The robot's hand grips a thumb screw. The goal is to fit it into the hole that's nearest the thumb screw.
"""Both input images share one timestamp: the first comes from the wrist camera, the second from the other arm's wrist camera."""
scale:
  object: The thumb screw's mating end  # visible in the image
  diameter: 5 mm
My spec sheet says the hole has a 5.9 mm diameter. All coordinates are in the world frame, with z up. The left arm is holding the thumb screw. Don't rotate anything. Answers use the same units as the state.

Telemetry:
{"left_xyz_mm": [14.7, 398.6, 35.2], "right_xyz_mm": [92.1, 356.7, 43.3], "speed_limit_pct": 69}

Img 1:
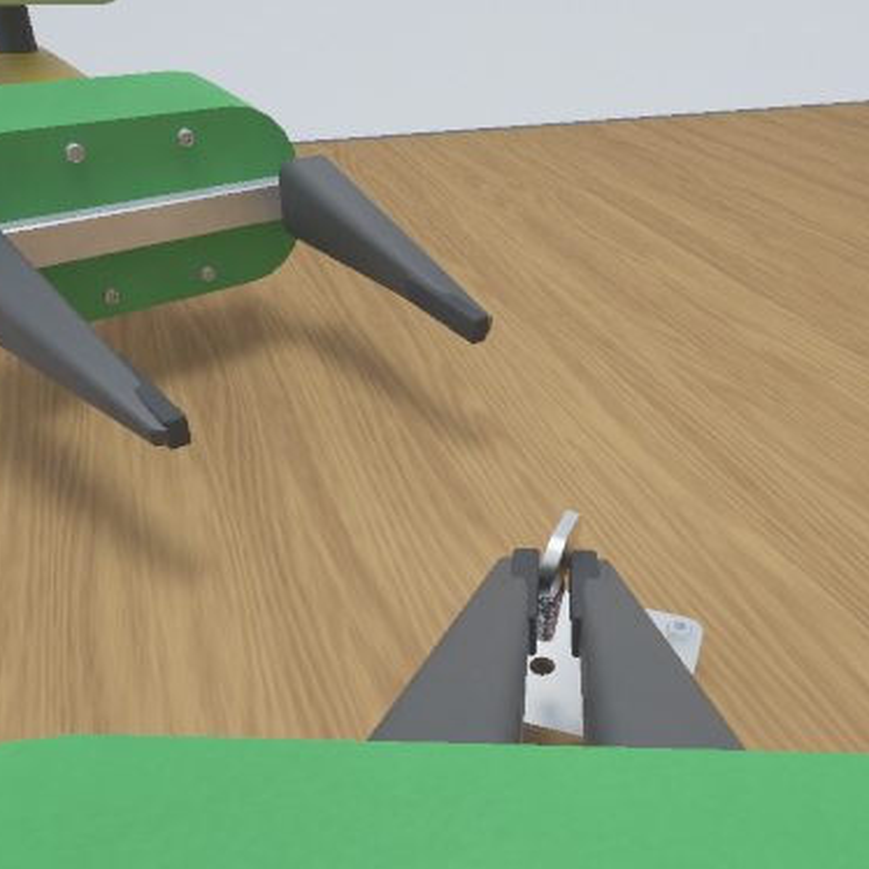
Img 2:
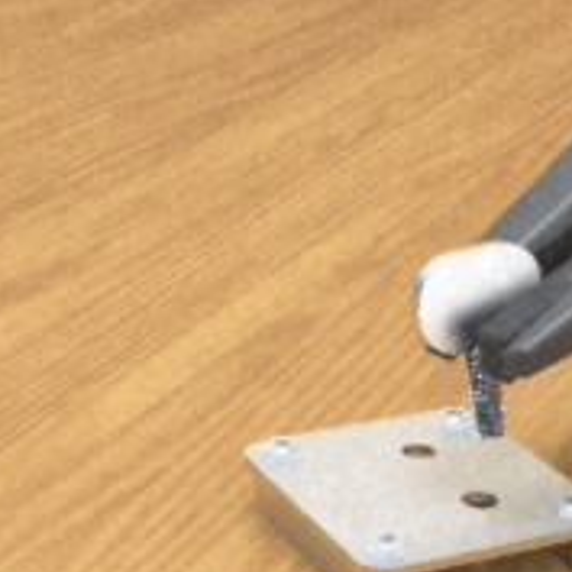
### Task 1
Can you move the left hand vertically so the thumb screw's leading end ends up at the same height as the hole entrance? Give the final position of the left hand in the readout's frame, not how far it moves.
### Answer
[14.7, 398.6, 24.7]
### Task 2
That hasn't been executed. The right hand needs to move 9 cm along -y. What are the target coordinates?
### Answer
[92.1, 266.7, 43.3]
